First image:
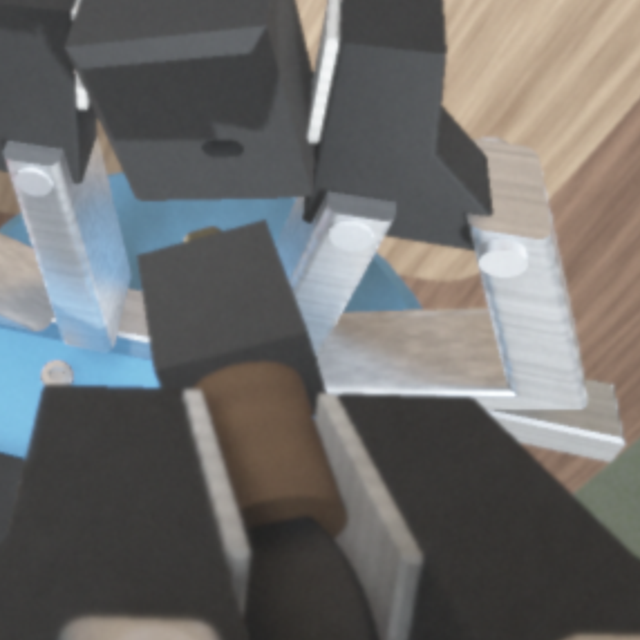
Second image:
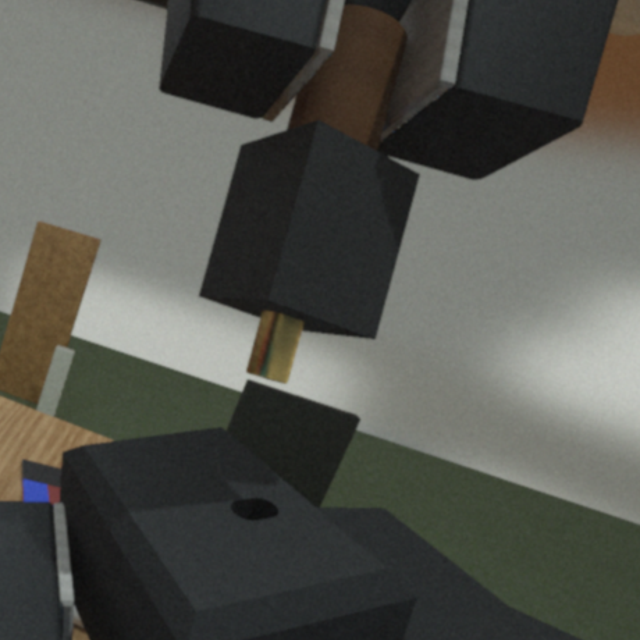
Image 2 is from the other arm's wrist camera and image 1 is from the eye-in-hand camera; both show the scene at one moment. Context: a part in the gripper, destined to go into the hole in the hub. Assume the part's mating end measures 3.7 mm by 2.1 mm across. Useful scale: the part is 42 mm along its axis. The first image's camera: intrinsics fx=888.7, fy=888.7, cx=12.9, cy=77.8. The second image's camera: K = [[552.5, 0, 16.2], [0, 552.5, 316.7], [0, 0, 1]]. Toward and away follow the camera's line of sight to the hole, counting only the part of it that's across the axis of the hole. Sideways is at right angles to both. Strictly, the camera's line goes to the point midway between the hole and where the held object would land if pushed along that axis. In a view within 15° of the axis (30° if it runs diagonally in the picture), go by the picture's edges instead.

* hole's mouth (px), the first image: [222, 148]
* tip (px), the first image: [203, 237]
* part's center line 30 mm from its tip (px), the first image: [280, 530]
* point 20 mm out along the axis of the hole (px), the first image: [196, 326]
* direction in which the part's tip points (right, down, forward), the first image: [0.04, -0.43, 0.90]
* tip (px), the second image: [266, 378]
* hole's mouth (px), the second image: [254, 508]
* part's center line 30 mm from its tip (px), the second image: [361, 30]
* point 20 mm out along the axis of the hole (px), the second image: [299, 286]
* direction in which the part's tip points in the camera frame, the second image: [-0.28, 0.96, -0.03]
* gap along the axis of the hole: 12 mm
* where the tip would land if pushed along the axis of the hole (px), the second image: [243, 498]
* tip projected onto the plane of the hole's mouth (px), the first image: [218, 139]
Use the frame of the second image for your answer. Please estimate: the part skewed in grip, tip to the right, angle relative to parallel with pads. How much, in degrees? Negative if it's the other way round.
+1
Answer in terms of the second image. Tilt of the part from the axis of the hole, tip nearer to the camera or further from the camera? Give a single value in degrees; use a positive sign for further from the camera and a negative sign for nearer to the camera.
-25
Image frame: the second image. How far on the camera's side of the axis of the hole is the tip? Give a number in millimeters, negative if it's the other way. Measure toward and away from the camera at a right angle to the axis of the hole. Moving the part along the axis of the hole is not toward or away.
-1
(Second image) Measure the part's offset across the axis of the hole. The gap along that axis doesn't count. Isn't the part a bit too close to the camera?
No
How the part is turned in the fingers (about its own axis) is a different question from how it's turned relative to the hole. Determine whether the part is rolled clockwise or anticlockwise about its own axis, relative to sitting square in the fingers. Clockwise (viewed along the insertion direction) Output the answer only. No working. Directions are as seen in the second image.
anticlockwise
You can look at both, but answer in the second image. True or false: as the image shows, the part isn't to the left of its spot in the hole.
False
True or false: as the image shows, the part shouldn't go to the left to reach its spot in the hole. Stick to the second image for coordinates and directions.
True
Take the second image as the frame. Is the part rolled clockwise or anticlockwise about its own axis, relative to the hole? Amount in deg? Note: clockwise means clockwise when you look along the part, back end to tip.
anticlockwise, 1 degree
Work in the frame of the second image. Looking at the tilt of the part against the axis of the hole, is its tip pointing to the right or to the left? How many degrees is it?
left, 4 degrees
